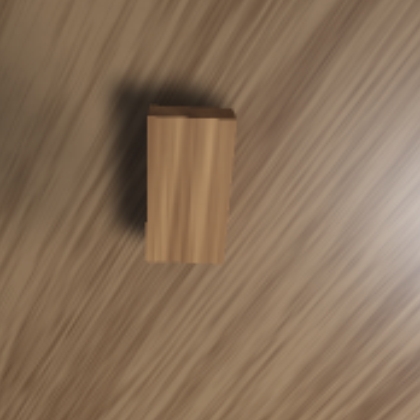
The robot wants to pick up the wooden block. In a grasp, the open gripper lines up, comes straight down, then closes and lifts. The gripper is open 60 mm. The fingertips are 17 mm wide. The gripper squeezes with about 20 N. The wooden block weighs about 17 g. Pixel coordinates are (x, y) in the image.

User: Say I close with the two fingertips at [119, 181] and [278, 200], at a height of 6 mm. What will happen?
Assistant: It's held firmly, and lifts cleanly.
